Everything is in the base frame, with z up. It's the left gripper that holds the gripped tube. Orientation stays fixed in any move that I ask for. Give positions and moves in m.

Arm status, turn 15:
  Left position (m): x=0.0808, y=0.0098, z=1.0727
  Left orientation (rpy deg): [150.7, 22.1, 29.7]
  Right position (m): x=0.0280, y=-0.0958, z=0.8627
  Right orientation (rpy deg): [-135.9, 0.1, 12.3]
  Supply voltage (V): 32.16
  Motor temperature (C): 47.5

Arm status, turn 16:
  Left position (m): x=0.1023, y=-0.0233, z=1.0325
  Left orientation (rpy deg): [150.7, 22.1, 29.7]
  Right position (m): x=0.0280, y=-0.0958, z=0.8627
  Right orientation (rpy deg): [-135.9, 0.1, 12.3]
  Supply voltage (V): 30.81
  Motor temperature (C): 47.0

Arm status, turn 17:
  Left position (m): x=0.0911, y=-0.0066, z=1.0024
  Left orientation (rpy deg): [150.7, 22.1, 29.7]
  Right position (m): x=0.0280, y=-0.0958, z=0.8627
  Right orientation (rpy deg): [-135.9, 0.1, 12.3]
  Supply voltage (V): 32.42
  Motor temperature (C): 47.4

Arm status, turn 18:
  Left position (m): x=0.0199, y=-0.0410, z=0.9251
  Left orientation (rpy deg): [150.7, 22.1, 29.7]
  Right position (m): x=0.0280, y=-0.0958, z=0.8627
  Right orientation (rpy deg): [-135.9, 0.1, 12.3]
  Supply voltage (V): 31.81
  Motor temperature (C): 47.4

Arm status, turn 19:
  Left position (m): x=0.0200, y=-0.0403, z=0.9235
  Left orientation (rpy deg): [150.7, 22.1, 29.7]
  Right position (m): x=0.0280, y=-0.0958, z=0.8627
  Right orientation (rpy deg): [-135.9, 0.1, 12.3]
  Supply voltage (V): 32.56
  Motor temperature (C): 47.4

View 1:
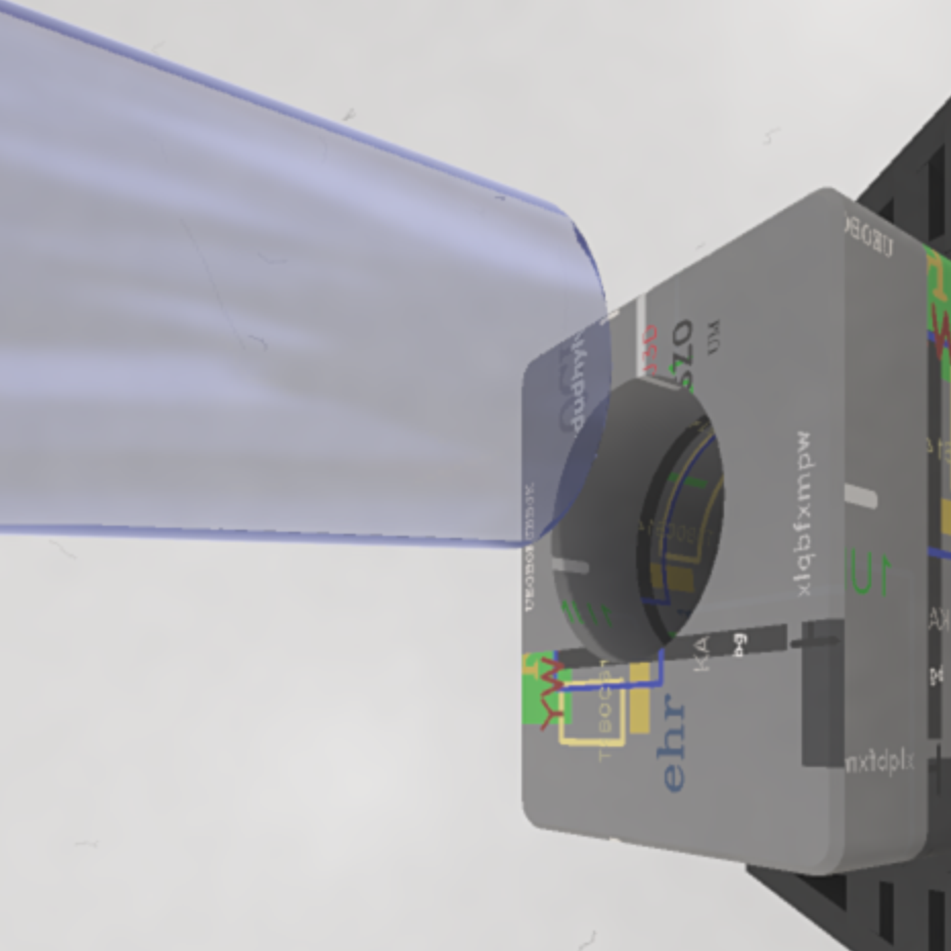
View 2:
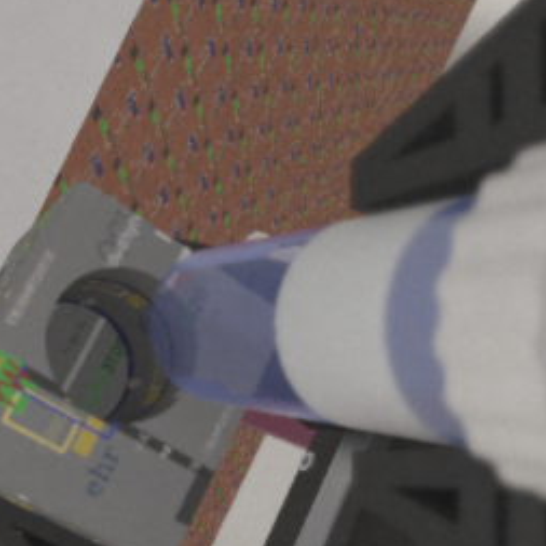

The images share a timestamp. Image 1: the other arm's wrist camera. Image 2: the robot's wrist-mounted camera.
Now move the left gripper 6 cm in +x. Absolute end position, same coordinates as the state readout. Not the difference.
x=0.0800, y=-0.0403, z=0.9235

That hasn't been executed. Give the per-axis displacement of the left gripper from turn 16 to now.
x=-0.0823, y=-0.0170, z=-0.1090
